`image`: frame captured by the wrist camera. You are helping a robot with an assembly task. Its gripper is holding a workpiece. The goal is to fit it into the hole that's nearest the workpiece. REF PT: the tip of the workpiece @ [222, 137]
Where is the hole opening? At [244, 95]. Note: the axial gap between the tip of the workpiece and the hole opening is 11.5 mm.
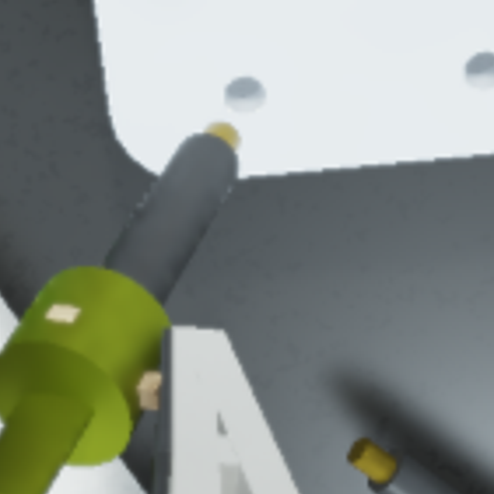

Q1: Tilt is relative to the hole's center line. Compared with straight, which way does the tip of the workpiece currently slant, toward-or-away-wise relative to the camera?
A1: Toward the camera
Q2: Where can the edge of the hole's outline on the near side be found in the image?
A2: [242, 76]
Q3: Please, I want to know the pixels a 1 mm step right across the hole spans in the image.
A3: 9.3
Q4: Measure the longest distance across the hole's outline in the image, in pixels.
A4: 42 px
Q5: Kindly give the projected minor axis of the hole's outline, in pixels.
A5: 38 px
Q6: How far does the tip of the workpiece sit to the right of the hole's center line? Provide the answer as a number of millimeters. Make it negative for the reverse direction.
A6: -2.7
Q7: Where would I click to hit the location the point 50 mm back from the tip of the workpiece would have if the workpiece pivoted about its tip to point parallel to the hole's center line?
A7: [248, 426]
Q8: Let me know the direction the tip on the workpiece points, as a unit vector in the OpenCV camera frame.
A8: [0.41, -0.45, 0.79]
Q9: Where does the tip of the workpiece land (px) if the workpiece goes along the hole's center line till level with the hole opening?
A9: [219, 93]
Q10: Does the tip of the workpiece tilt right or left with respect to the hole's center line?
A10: right
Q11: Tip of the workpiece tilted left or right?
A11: Right
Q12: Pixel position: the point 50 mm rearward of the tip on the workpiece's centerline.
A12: [23, 460]
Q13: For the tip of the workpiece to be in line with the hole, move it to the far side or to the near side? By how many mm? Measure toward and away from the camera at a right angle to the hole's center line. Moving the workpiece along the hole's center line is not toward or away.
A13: far side, 0.6 mm
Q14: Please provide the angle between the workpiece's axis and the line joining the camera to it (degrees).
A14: 35 degrees
